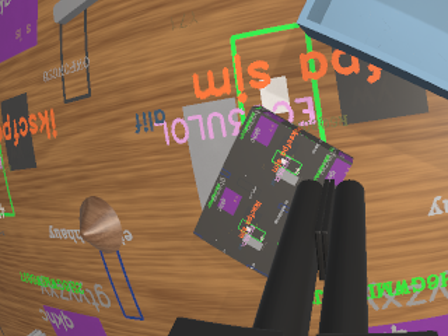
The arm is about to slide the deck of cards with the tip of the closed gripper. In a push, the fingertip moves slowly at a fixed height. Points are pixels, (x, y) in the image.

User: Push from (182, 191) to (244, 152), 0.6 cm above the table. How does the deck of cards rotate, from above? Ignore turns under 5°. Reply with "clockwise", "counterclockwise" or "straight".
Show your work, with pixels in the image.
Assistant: In the image, it goes mostly right.
The center of mass is at (269, 198).
The push's line passes above the center of mass.
Pushing right, above the center of mass, turns it clockwise.
Answer: clockwise
